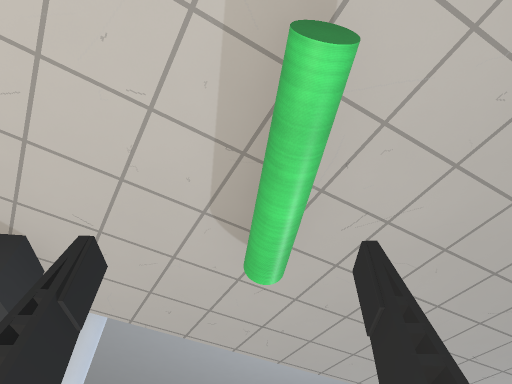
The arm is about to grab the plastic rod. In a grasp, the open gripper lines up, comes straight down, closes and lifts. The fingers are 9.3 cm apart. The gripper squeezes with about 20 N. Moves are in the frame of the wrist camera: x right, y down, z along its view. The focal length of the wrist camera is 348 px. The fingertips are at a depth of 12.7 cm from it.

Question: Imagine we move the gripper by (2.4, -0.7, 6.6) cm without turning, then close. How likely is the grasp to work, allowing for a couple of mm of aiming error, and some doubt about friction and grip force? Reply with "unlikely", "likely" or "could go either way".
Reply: unlikely

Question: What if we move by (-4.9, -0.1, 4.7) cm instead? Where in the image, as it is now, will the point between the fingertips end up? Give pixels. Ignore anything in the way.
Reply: (138, 234)

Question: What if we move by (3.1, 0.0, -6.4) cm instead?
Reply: (370, 317)

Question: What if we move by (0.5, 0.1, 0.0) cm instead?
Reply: (241, 256)

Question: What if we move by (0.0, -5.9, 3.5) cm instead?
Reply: (234, 112)

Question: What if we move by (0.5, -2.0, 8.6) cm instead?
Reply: (248, 196)

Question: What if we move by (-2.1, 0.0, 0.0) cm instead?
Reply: (171, 253)

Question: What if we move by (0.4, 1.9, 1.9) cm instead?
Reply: (241, 290)

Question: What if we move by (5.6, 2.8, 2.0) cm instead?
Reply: (364, 312)
